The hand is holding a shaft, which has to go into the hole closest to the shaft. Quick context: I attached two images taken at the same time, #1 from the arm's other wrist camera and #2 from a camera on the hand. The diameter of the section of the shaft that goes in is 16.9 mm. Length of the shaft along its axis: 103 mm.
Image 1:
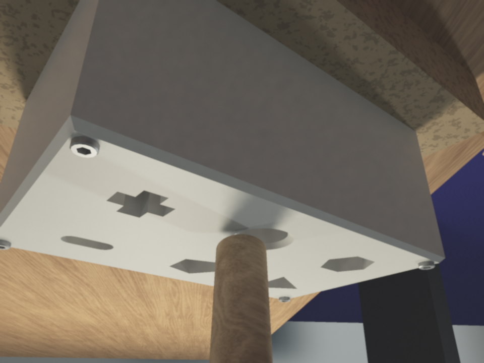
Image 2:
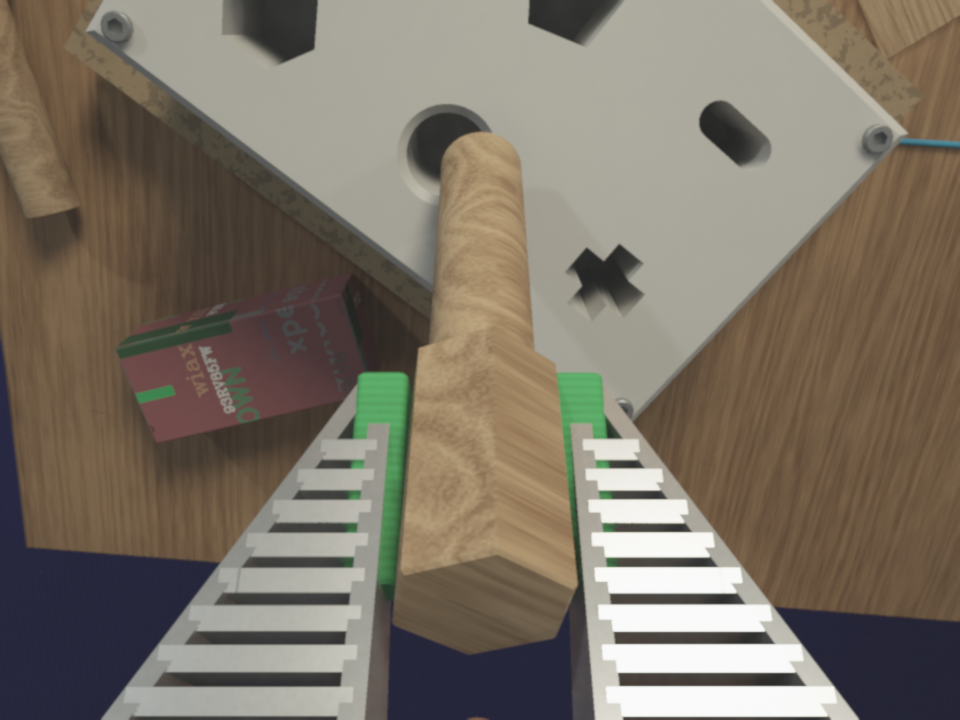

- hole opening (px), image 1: (262,240)
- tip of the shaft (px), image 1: (241,251)
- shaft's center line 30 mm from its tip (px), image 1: (241,334)
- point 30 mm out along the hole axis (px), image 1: (263,331)
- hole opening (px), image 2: (447,156)
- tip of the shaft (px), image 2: (481,169)
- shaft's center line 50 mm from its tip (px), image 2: (481,322)
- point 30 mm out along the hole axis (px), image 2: (442,179)
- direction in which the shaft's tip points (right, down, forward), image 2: [0.00, -0.68, 0.74]
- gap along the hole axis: 5 mm
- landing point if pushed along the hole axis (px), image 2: (481,165)
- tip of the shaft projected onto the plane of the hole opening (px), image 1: (241,237)
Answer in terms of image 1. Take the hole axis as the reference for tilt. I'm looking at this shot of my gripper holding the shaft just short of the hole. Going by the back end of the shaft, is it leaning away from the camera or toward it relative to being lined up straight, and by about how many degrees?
Toward the camera, 21°
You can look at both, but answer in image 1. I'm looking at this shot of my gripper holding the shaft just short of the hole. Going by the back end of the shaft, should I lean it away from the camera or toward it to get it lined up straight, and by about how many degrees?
Away from the camera, 21°
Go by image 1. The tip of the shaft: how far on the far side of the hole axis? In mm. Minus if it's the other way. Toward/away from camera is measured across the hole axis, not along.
-2
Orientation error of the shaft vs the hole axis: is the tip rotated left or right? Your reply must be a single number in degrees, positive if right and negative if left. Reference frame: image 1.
-1
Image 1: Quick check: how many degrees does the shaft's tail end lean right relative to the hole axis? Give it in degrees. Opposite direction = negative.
+1
